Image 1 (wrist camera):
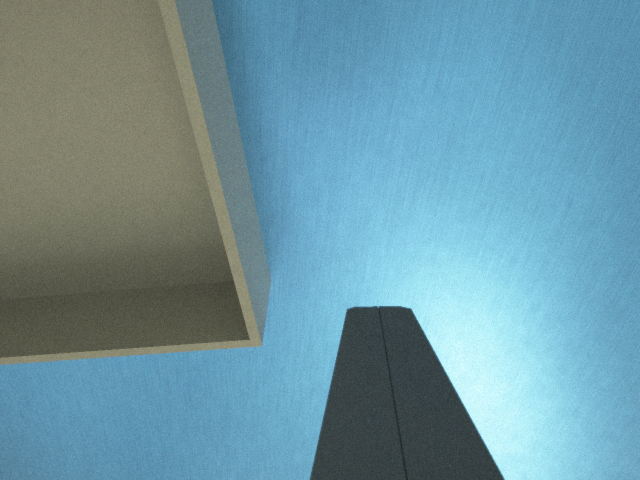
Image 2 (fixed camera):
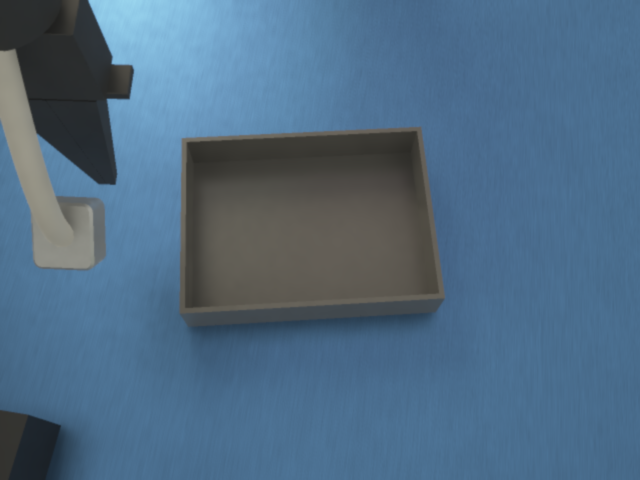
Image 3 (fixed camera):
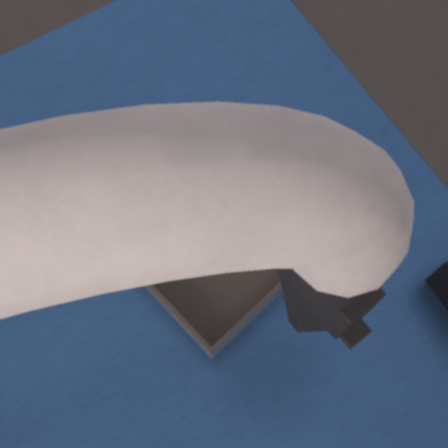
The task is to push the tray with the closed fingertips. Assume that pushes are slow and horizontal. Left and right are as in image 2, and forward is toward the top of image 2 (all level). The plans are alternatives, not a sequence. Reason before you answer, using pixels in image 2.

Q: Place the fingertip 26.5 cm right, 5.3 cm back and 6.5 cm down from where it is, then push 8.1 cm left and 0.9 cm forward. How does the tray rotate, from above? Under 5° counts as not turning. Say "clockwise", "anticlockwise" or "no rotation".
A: Center of mass: (307, 228)
Path: (462, 281) to (359, 270)
Looking along the push, its line passes 4.0 cm left of the center of mass.
Pushing on the left turns it clockwise.
Answer: clockwise

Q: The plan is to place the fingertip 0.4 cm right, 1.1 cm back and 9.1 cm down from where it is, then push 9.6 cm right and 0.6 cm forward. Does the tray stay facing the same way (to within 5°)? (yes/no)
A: Center of mass: (307, 228)
Path: (142, 240) to (257, 234)
Looking along the push, its line passes 0.2 cm right of the center of mass.
That leaves almost no lever to turn it.
Answer: yes

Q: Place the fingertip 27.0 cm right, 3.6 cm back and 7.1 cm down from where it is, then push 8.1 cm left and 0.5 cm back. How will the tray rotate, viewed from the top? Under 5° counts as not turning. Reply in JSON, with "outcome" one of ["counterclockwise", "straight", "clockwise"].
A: Center of mass: (307, 228)
Path: (465, 262) to (364, 268)
Looking along the push, its line passes 4.4 cm left of the center of mass.
Pushing on the left turns it clockwise.
Answer: {"outcome": "clockwise"}

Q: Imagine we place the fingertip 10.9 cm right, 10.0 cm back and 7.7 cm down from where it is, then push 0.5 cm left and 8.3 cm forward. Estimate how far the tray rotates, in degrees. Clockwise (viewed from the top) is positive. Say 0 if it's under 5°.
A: Center of mass: (307, 228)
Path: (263, 342) to (259, 242)
Looking along the push, its line passes 4.0 cm left of the center of mass.
Pushing on the left turns it clockwise.
Answer: 20
